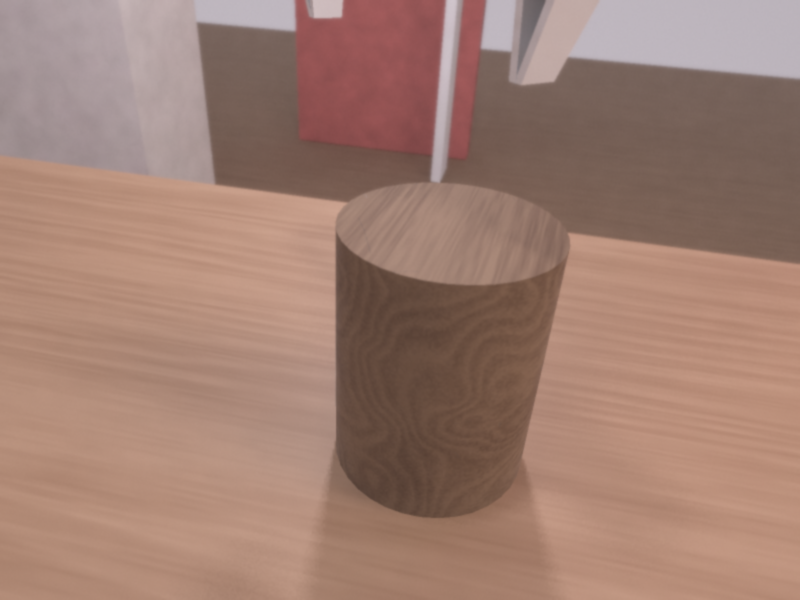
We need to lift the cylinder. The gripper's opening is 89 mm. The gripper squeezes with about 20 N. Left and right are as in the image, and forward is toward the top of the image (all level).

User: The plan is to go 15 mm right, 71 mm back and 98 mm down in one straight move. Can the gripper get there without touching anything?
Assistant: No
